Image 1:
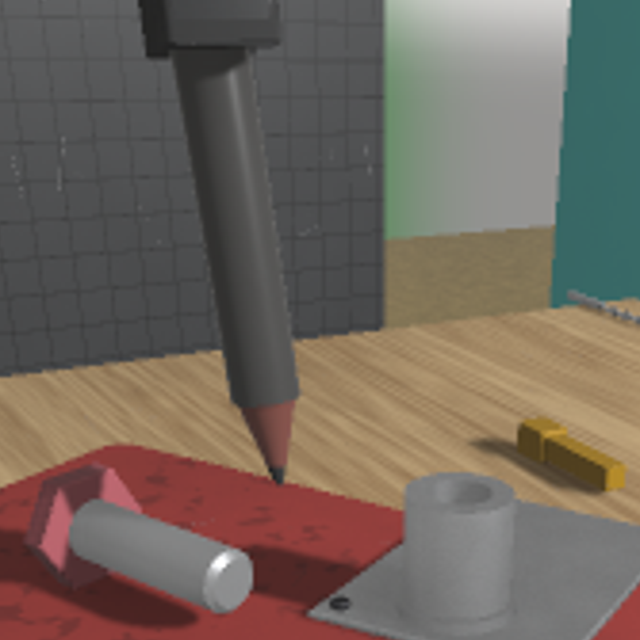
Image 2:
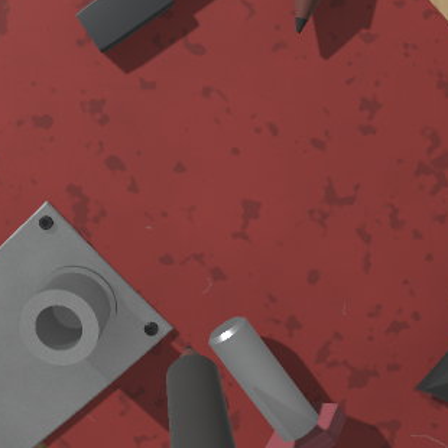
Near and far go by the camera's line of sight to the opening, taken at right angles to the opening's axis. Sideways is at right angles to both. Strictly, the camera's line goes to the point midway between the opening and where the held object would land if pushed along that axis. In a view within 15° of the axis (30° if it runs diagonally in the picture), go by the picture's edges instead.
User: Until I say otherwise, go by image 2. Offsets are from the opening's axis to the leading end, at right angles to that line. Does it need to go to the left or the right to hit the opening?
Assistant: left
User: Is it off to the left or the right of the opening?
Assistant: right
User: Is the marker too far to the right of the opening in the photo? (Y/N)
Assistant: Y
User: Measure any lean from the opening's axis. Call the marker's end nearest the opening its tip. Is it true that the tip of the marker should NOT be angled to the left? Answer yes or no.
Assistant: yes
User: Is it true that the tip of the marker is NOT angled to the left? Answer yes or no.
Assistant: no
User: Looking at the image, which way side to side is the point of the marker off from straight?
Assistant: Left
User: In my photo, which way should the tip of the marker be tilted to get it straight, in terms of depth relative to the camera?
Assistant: Away from the camera
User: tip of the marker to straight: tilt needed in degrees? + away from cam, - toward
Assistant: +6°
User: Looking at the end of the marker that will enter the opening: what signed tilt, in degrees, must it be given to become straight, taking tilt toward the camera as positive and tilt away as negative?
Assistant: -6°
